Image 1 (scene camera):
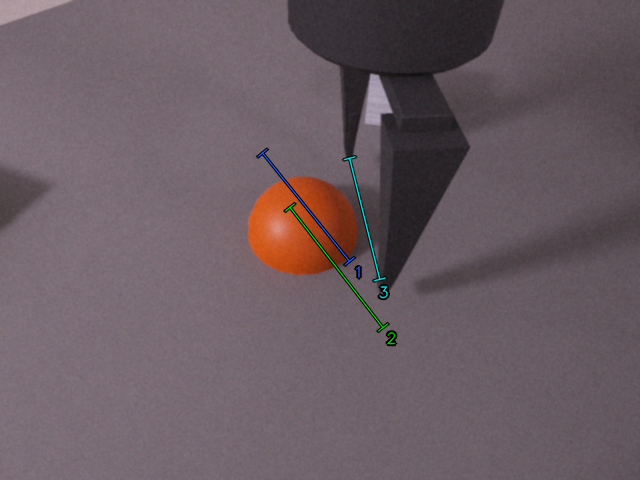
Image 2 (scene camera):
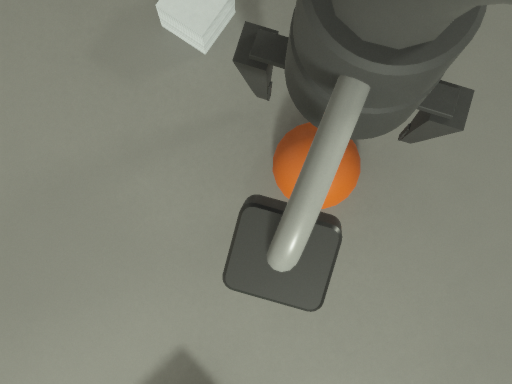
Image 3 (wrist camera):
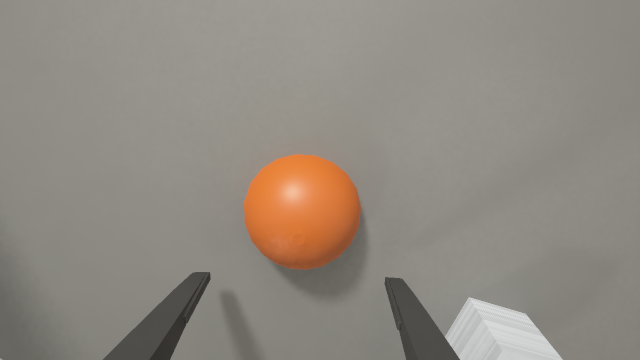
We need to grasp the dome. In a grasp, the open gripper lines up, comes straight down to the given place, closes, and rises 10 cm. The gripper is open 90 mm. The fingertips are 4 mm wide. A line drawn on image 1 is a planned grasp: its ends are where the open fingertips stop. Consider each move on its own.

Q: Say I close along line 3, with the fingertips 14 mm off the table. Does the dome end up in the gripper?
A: No

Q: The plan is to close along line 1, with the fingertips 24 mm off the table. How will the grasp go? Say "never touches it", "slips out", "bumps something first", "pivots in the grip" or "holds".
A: slips out

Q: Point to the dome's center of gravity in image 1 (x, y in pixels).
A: (302, 217)
